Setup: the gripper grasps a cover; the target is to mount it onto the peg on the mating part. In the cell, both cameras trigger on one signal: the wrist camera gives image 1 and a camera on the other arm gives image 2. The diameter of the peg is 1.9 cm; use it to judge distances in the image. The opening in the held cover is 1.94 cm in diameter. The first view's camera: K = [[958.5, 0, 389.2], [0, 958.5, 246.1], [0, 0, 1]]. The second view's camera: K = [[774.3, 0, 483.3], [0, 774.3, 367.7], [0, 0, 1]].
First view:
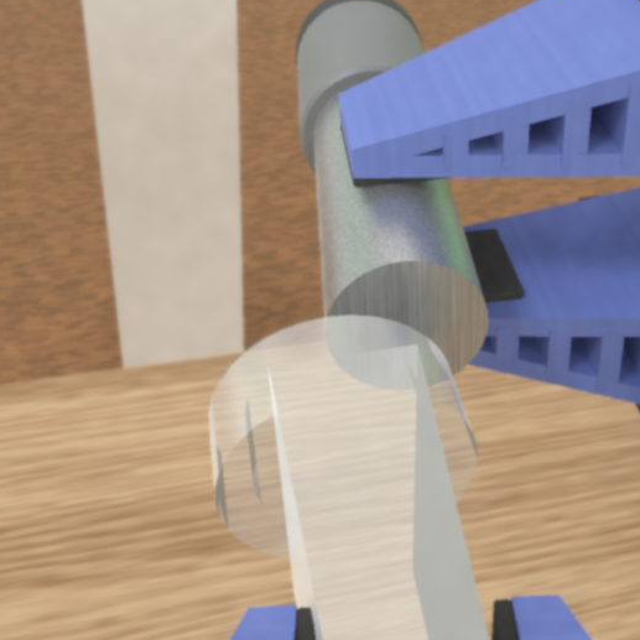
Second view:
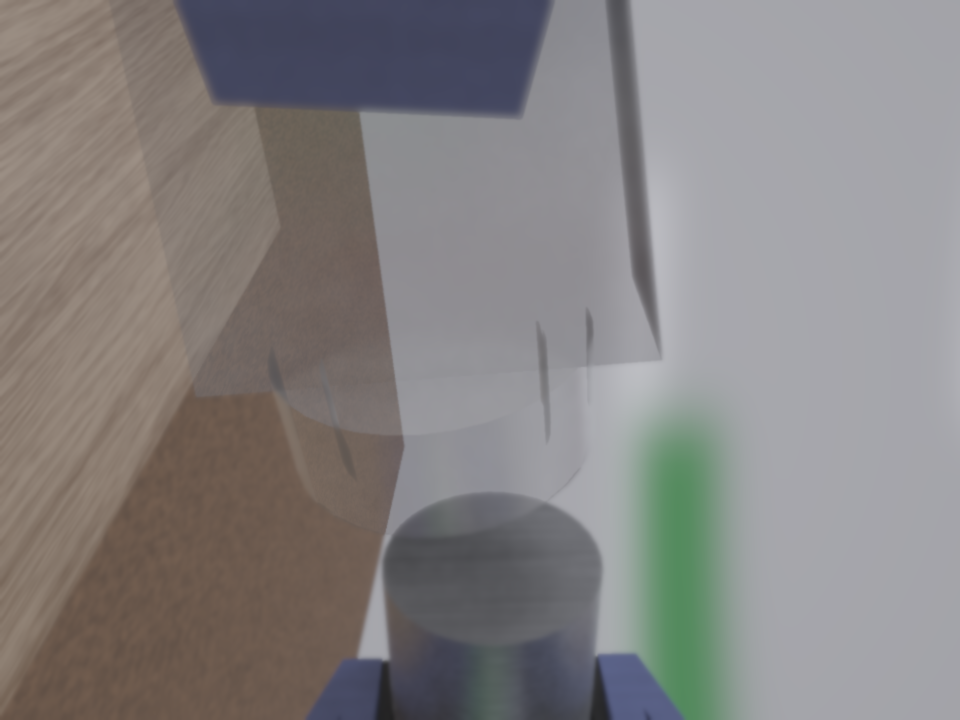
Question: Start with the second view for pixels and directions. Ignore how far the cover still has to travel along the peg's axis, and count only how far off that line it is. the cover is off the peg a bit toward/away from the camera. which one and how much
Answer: away, 9.3 mm

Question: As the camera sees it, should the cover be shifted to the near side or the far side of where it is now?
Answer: the near side

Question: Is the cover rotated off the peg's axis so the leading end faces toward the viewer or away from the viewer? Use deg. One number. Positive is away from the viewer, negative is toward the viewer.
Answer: 6

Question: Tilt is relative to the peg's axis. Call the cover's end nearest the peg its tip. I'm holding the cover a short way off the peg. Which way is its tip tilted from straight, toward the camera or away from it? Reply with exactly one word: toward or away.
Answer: away

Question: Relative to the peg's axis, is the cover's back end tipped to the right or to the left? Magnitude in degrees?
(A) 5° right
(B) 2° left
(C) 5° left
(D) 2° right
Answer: C

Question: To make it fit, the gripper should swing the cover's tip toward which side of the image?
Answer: Left
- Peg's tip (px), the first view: [407, 328]
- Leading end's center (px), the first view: [332, 405]
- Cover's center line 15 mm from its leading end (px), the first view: [356, 516]
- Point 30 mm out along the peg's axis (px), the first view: [443, 534]
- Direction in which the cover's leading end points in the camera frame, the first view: [-0.20, -0.61, 0.77]
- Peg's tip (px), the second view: [492, 559]
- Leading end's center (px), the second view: [445, 429]
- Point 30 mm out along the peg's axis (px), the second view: [493, 222]
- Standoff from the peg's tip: 7.4 mm
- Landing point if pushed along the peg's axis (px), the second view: [447, 494]
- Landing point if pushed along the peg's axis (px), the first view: [330, 362]

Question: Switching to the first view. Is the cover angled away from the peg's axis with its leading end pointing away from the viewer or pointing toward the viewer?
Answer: Toward

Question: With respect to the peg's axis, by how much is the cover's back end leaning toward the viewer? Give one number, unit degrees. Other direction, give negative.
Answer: -5

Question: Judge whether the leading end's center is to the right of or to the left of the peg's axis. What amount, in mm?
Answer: 9.4 mm left

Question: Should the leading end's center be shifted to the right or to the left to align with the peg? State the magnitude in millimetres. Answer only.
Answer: 9.4 mm right
